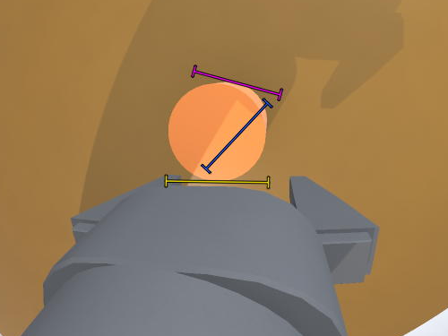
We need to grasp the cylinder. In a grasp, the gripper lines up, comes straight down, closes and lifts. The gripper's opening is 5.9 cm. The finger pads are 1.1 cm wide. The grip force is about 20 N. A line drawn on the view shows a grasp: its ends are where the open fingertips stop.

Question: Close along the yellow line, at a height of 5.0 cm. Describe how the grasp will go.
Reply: The fingers miss it, and close on air.
